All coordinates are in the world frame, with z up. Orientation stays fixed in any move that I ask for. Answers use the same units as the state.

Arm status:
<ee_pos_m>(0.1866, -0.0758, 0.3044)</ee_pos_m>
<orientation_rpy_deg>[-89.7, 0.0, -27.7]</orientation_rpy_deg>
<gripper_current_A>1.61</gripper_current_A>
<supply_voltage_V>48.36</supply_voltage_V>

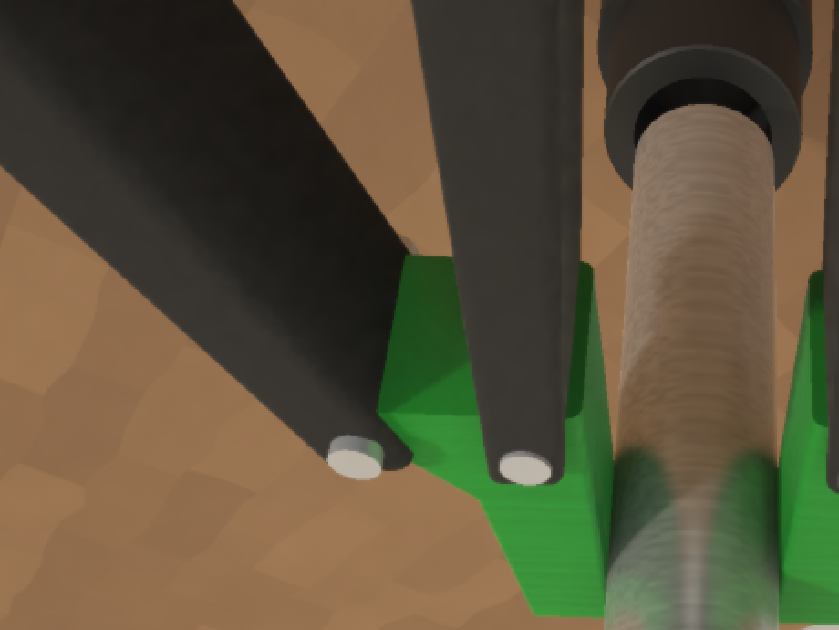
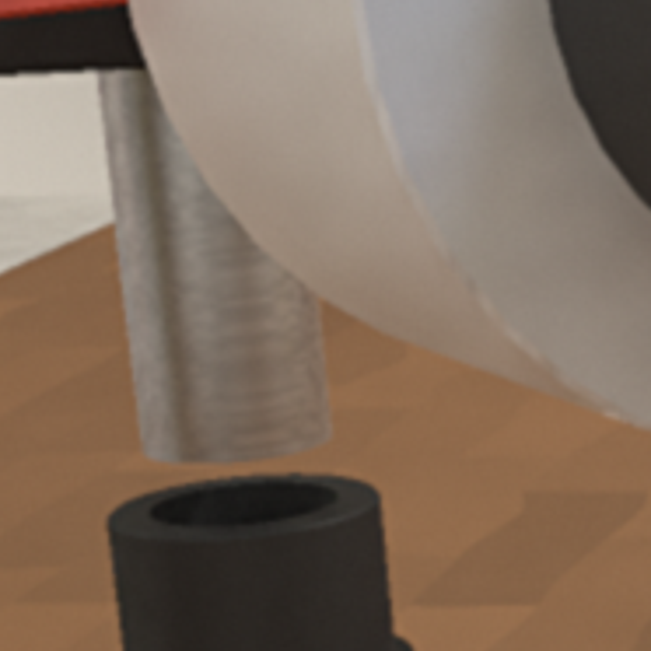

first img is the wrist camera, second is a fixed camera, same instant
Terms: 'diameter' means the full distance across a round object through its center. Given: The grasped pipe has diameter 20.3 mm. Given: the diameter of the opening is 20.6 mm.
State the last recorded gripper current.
1.61 A

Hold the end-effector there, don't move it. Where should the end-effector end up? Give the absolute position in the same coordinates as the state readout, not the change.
(0.1866, -0.0758, 0.3044)
